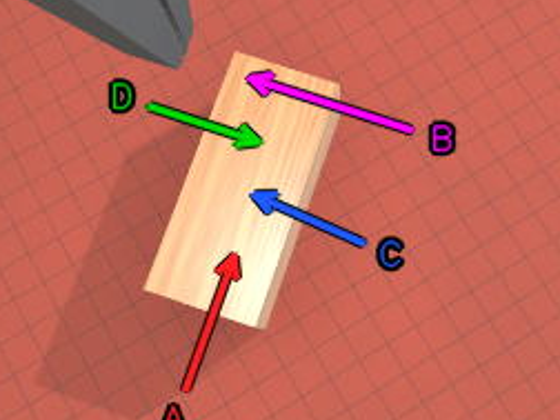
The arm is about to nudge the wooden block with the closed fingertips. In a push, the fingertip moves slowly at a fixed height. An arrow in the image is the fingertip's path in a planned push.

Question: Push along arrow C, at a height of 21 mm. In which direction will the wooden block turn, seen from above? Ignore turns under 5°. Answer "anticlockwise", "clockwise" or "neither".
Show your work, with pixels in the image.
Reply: The push goes from [362, 242] to [255, 195].
In the image, it goes mostly left.
The center of mass is at [250, 193].
The push's line passes through the center of mass.
Pushing left, through the center of mass, slides it with almost no turn.
Answer: neither
